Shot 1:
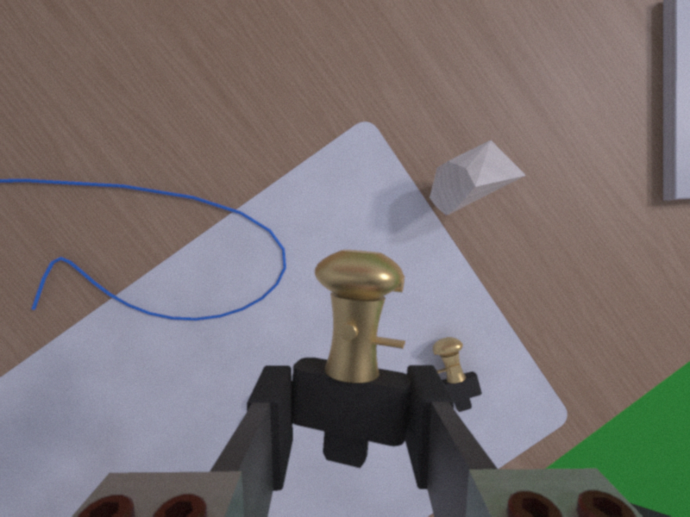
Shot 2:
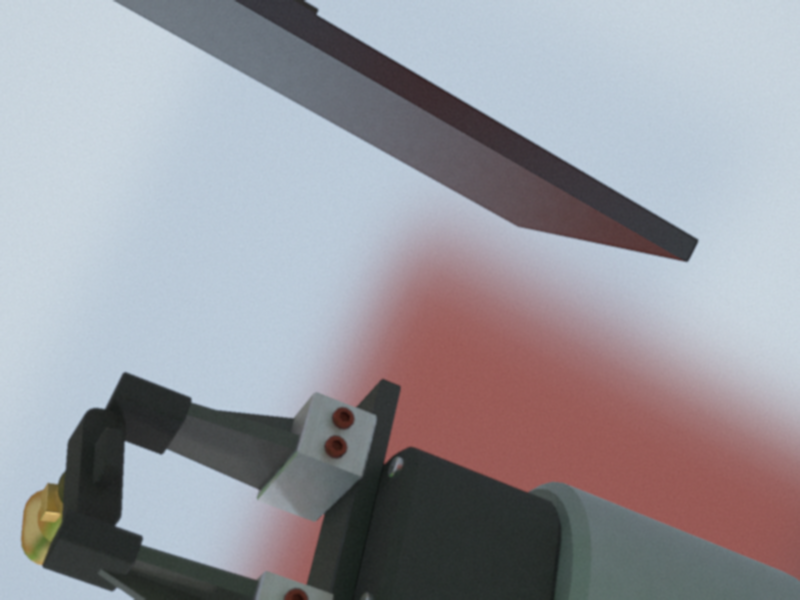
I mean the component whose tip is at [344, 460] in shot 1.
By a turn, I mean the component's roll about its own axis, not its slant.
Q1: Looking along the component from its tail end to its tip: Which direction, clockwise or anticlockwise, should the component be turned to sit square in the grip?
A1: anticlockwise
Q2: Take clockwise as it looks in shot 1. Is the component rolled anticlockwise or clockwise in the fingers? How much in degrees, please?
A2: 16° clockwise
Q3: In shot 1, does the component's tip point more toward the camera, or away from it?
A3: away
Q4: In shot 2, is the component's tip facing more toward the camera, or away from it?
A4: toward
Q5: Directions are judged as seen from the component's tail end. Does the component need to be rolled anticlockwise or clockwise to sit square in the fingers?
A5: anticlockwise
